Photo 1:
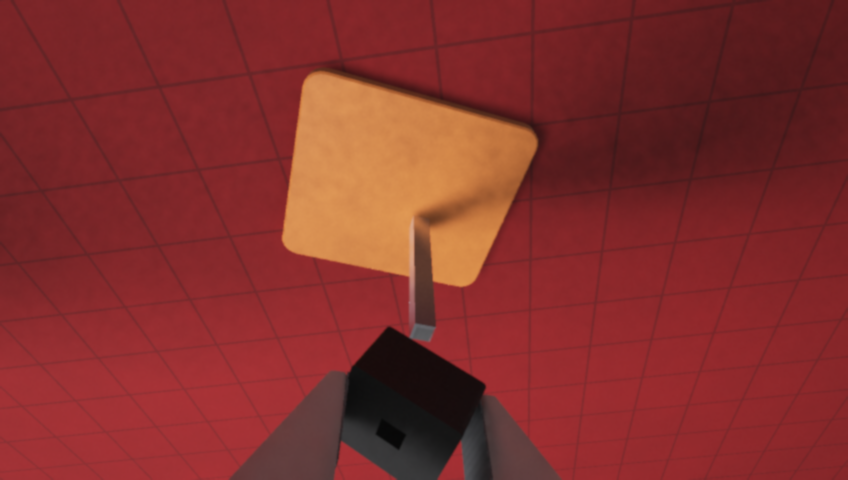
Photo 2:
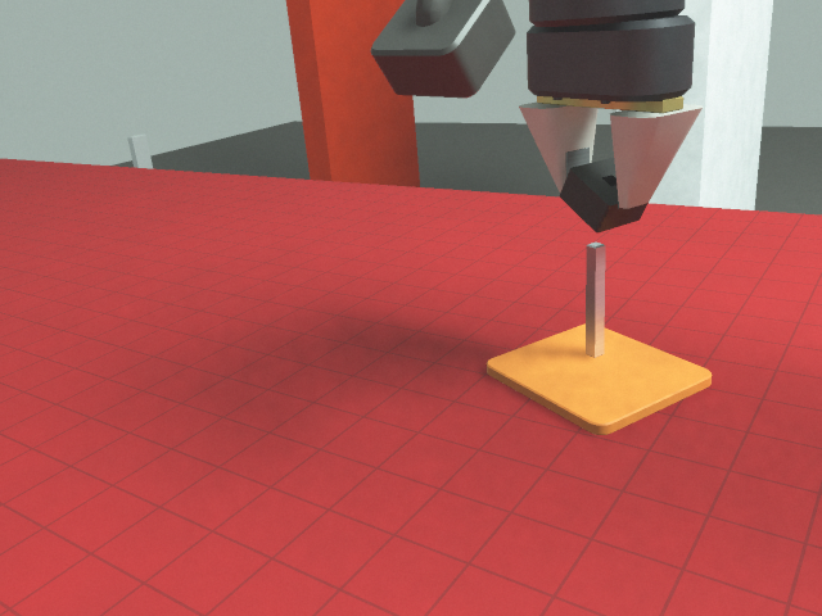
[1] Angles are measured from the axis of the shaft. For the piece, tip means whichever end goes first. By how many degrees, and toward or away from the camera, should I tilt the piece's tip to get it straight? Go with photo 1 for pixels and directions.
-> 9.6 degrees, toward the camera.
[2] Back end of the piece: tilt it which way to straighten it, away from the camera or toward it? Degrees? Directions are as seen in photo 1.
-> Away from the camera, 9.6°
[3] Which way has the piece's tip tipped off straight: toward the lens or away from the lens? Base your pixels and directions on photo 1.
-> Away from the lens, by 9.6°.
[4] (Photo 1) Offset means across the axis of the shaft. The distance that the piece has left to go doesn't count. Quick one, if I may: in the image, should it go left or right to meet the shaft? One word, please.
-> right
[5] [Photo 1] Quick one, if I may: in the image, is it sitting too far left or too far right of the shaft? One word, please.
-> left
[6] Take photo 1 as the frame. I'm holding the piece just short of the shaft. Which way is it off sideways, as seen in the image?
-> Left.
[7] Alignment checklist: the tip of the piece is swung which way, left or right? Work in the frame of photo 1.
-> right
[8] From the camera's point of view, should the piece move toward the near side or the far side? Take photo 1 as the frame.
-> Toward the near side.
